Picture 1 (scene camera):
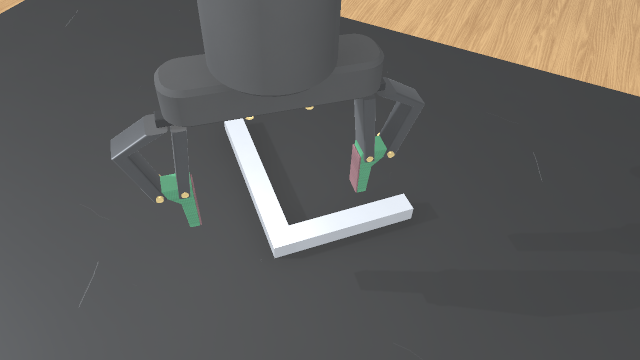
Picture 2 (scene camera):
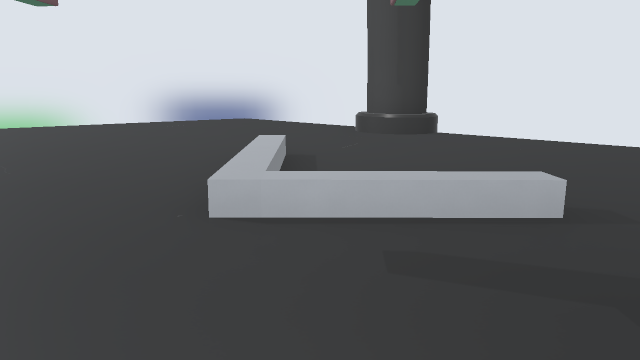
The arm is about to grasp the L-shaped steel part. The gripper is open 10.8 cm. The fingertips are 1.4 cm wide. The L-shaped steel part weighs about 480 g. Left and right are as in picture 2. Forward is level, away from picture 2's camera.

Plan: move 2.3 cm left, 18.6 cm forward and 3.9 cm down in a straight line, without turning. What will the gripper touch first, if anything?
Nothing
